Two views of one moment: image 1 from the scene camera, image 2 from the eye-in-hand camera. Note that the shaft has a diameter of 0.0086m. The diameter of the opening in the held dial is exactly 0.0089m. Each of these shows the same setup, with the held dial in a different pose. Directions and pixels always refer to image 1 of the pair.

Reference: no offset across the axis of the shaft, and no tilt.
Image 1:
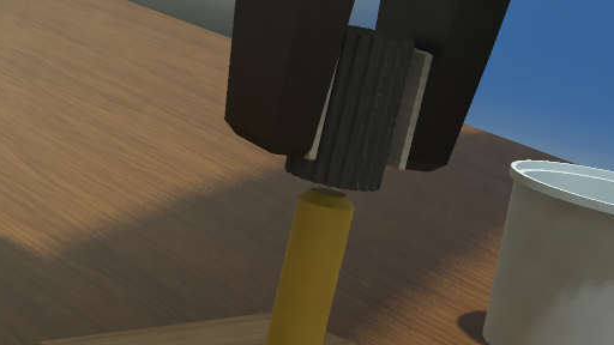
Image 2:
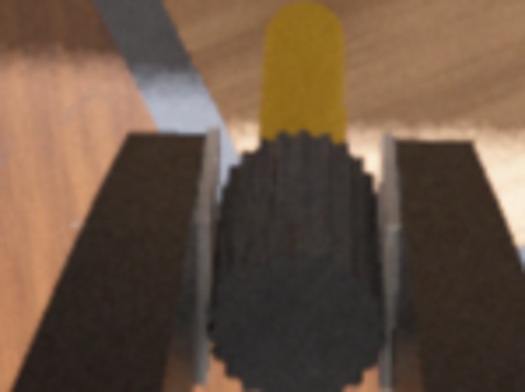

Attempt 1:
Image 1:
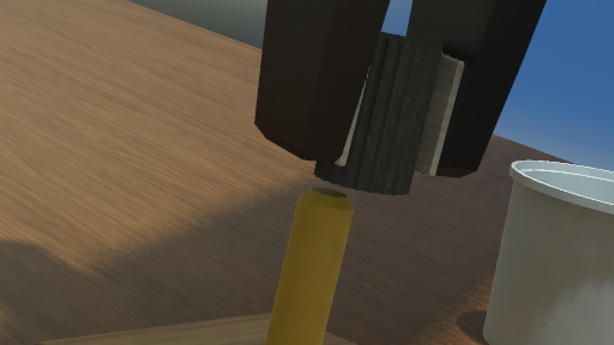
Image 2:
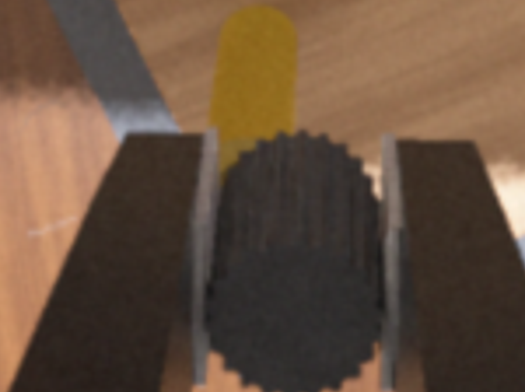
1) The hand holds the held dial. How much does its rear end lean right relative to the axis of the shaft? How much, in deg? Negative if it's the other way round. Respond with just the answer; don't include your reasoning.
-1

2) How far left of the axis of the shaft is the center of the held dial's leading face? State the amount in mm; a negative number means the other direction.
-4.4

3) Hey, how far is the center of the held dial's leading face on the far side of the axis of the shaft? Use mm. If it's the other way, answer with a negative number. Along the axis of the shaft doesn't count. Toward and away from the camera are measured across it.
2.2

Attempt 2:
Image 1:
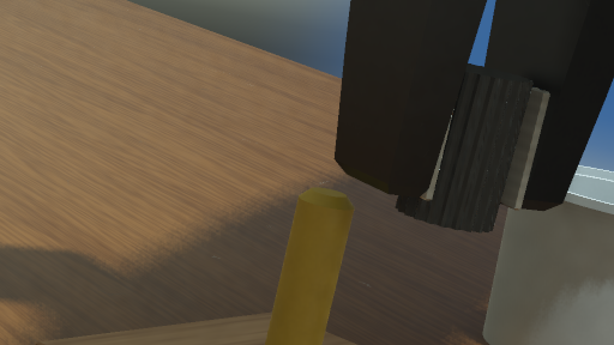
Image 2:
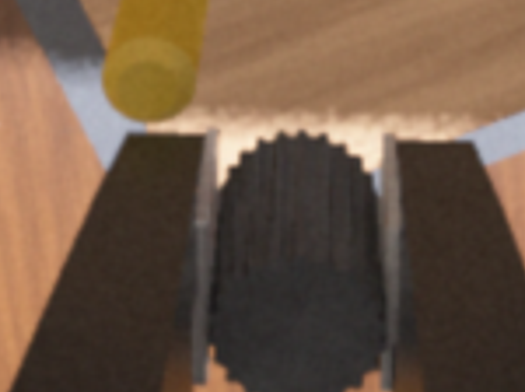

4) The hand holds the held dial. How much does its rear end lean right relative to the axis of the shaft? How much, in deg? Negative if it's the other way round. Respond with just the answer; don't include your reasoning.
1

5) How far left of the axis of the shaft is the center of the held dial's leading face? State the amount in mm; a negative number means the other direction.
-17.4

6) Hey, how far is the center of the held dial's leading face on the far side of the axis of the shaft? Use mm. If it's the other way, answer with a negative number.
-1.5

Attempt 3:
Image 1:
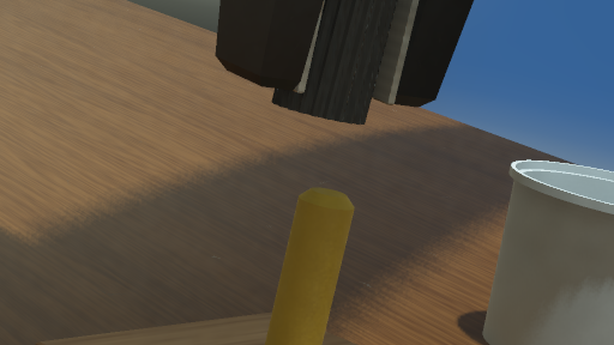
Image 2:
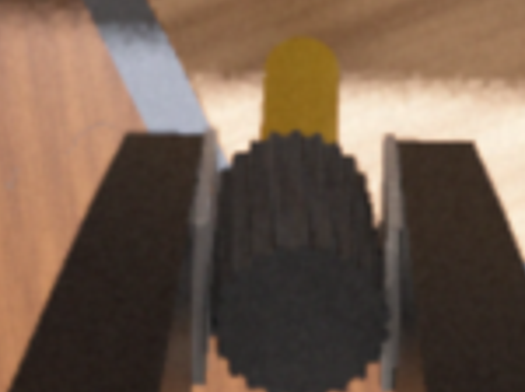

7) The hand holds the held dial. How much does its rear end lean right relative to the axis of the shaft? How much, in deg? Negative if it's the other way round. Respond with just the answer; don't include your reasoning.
1

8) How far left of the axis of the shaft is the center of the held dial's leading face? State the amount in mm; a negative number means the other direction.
4.3

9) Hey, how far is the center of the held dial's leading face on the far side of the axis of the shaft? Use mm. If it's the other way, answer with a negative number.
6.3
